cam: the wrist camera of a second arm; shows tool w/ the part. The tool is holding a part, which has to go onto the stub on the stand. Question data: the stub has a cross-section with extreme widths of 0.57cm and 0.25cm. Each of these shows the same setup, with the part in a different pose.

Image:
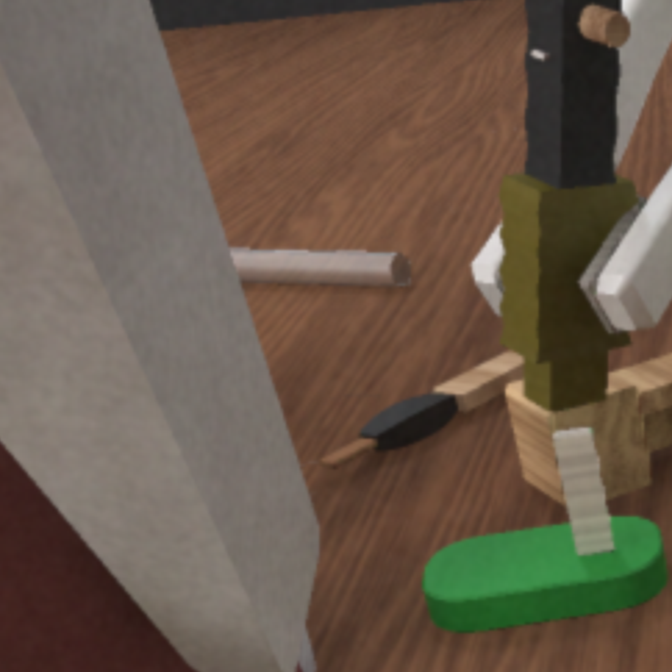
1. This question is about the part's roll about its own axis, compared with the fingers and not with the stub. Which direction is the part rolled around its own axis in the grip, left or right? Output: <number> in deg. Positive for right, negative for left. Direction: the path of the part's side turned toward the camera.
-16.0
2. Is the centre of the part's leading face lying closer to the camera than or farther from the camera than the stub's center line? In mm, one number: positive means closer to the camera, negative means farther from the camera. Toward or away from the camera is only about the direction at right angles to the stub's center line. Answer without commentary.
3
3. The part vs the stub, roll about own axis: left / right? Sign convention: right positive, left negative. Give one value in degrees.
35.8
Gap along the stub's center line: 6 mm

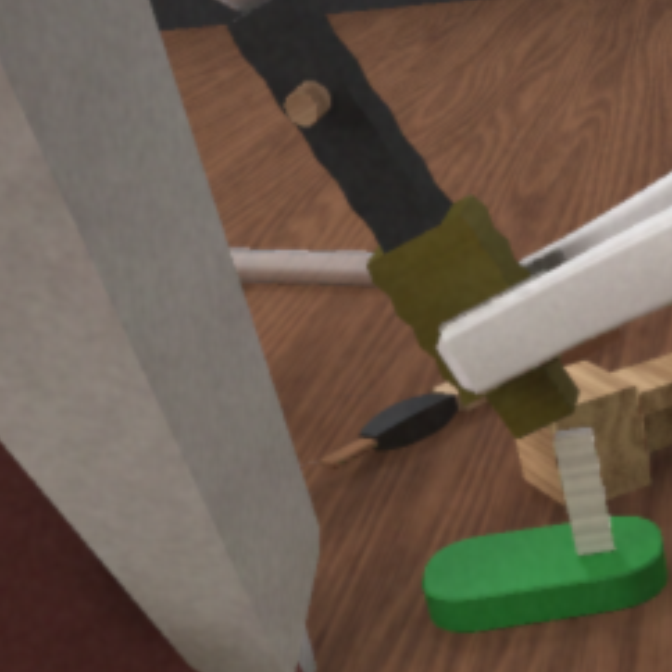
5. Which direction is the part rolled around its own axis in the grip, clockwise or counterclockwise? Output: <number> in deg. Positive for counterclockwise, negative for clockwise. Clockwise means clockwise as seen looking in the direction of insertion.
-3.3
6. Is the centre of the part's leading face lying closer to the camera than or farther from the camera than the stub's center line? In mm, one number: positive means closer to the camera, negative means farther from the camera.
2
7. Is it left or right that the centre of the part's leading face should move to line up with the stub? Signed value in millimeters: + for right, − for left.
3
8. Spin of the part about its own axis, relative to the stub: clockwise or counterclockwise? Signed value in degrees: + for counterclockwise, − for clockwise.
-9.5
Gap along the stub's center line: 3 mm

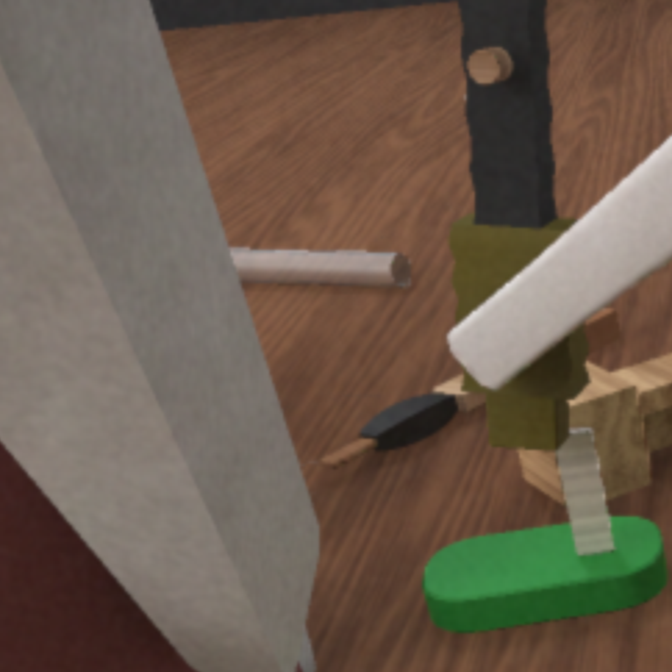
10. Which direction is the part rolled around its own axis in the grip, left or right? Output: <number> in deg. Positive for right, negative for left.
6.4
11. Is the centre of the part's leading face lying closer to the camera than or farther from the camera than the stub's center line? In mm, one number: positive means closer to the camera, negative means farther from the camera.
4
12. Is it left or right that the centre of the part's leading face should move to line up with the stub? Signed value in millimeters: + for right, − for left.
6
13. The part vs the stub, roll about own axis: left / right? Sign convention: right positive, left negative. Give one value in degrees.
-14.8
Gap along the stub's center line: 1 mm
